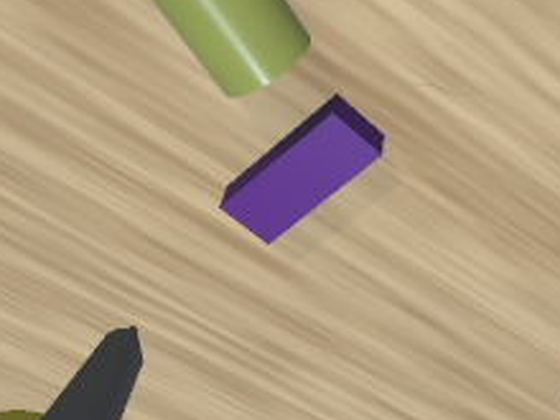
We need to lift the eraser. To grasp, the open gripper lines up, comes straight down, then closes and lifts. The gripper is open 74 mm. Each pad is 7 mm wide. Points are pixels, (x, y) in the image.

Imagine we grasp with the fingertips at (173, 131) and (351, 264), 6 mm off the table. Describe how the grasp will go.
It's held firmly, and lifts cleanly.
